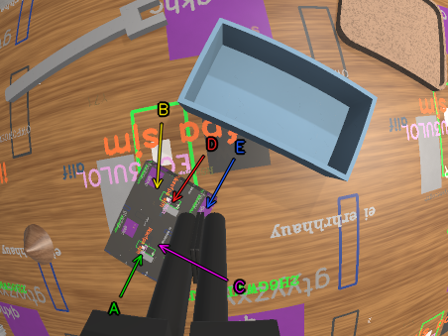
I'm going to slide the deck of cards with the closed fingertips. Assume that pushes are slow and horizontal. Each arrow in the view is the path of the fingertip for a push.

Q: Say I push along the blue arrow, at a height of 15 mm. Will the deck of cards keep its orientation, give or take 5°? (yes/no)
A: no
